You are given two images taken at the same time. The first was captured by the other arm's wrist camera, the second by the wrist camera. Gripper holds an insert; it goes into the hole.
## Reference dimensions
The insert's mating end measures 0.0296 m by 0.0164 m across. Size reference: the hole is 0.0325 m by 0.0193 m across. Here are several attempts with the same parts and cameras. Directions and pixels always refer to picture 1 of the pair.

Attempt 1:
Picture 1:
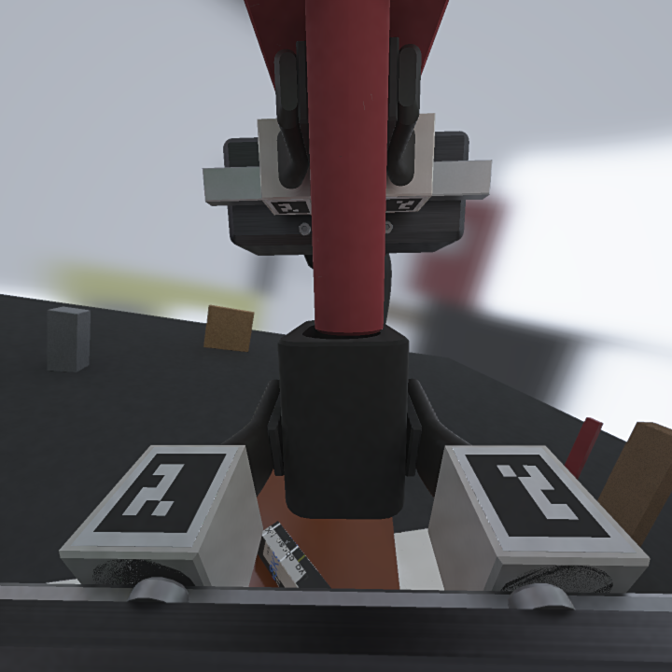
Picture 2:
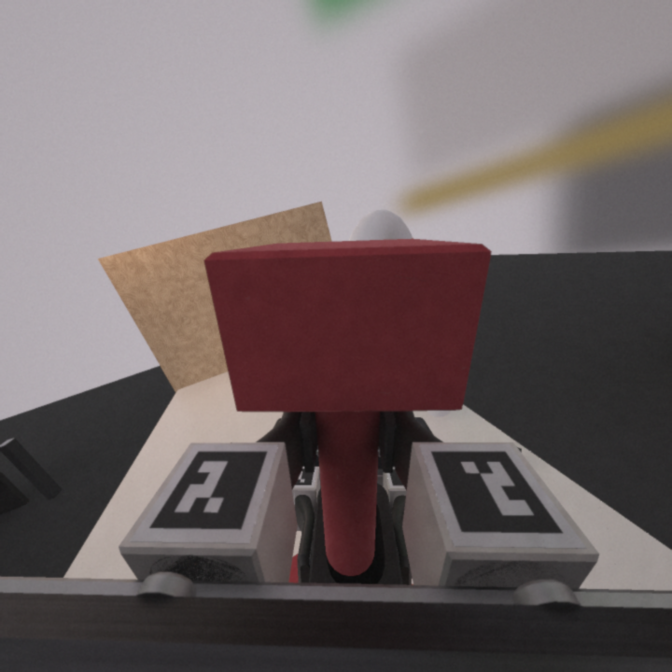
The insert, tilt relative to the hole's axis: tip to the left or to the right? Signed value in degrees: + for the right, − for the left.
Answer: 0
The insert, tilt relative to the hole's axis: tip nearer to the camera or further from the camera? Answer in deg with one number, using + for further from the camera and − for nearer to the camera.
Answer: 2
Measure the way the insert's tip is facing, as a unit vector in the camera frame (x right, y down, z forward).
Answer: [0.01, 0.98, 0.19]
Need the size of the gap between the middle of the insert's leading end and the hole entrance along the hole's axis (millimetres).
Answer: 1.1 mm

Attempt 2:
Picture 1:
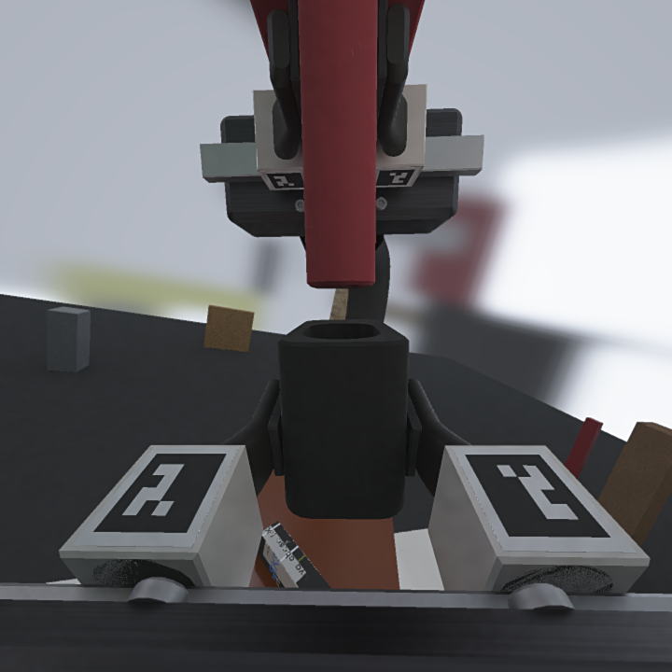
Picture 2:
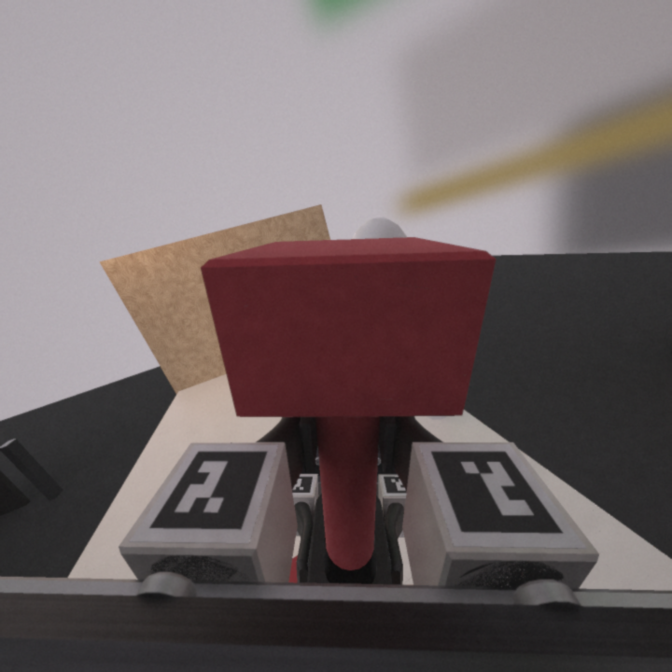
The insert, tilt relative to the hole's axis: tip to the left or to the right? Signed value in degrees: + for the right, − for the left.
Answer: 0
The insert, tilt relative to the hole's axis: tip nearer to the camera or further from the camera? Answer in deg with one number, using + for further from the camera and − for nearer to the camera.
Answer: 0
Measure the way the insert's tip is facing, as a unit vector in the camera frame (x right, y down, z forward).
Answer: [0.01, 0.99, 0.15]
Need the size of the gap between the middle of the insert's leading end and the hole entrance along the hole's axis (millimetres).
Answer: 11.3 mm

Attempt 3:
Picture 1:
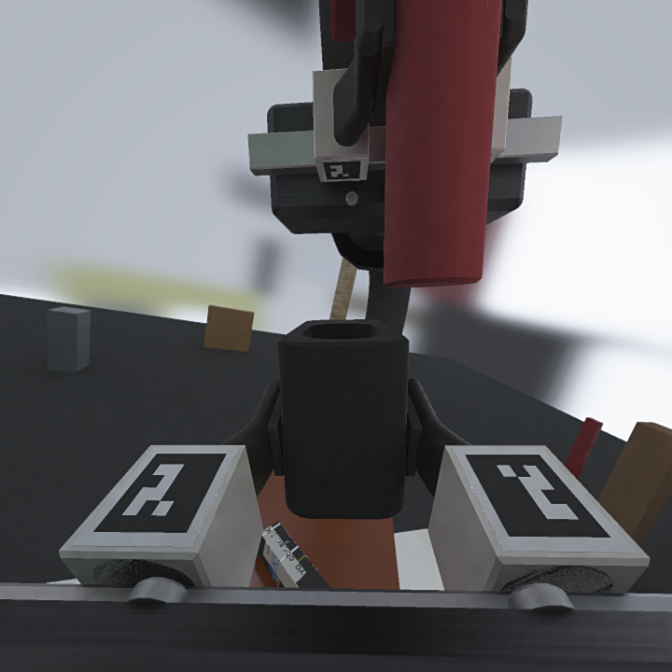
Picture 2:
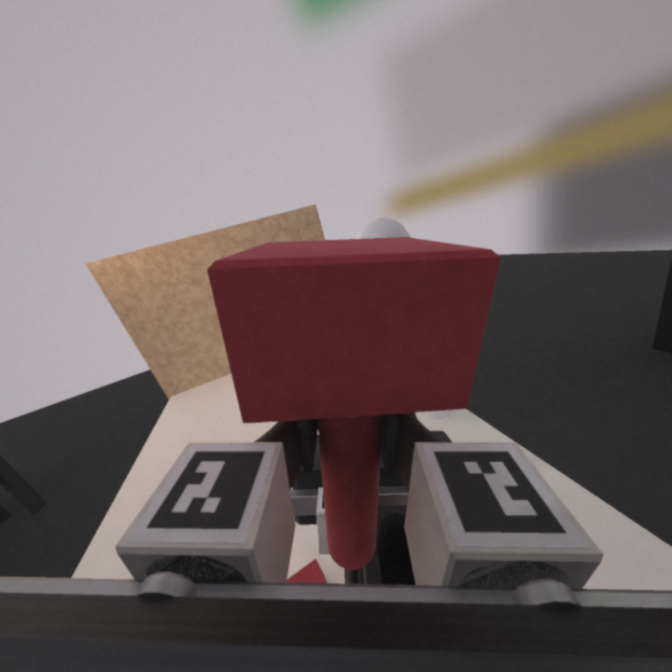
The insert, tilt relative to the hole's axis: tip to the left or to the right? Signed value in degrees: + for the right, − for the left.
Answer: 0
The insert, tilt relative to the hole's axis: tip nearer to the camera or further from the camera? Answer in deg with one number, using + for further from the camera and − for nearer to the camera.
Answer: 0
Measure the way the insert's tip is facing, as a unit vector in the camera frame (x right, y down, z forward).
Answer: [0.01, 0.99, 0.15]
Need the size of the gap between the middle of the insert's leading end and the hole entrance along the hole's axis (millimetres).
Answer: 11.1 mm

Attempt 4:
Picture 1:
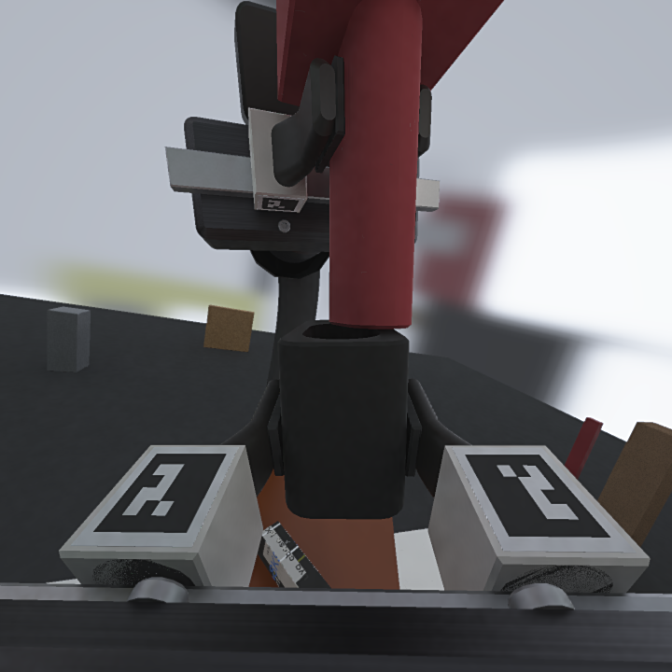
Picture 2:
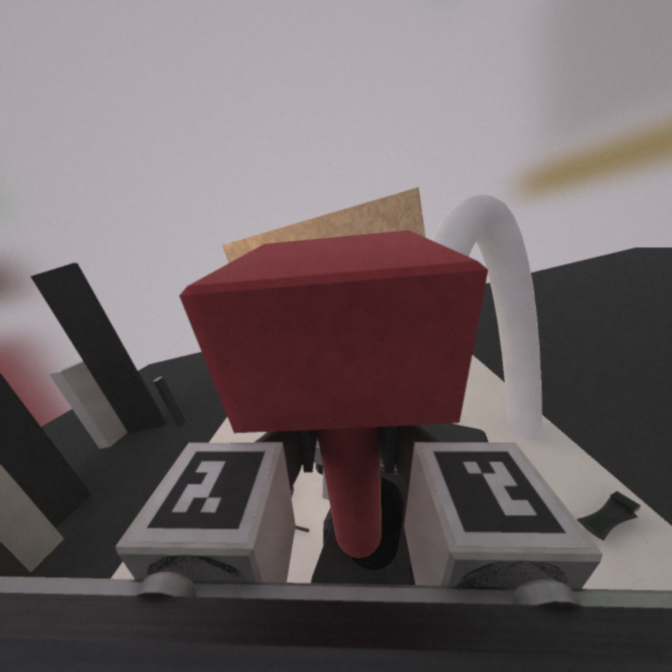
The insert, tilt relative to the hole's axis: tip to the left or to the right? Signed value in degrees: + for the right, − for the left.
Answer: -1
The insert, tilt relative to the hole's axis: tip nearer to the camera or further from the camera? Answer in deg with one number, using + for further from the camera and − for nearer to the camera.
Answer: -3
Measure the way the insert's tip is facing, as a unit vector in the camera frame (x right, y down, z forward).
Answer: [-0.01, 1.00, 0.10]
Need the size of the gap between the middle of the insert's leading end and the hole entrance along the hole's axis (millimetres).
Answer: 0.9 mm
